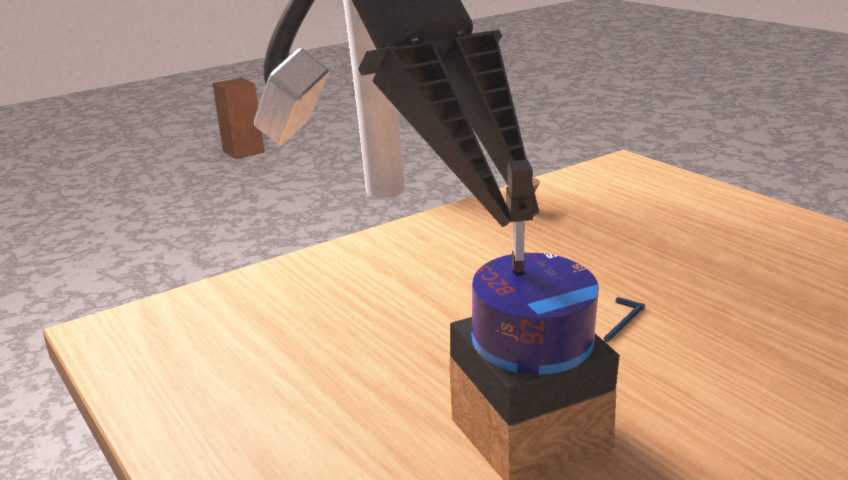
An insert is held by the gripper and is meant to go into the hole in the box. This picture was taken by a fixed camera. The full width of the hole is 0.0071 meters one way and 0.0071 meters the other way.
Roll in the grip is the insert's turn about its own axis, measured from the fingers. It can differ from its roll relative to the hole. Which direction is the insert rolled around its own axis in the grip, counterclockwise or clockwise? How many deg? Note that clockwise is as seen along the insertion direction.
Can't tell exactly from this view: somewhere between 50.0° clockwise and 5.0° clockwise. I'd look again from closer, or from another side.
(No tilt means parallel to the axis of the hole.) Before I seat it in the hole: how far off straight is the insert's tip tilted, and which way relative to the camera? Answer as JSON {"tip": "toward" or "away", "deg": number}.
{"tip": "away", "deg": 3.3}
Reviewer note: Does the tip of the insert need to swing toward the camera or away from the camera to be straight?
The tip needs to swing 3.3° toward the camera.
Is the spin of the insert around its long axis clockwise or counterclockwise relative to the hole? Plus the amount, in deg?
Unclear from this view: somewhere between 50.0° clockwise and 6.0° clockwise. I'd look again from closer, or from another side.
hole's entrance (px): (519, 272)
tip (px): (518, 270)
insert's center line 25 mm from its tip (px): (518, 236)
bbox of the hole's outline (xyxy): [511, 268, 527, 276]
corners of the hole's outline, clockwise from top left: (511, 271), (521, 268), (527, 273), (517, 276)
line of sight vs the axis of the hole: 59.3°
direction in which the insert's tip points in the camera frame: [0.04, 0.85, 0.53]
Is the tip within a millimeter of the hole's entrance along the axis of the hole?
yes
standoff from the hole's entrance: 0.0 cm
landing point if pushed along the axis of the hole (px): (518, 271)
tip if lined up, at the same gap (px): (519, 271)
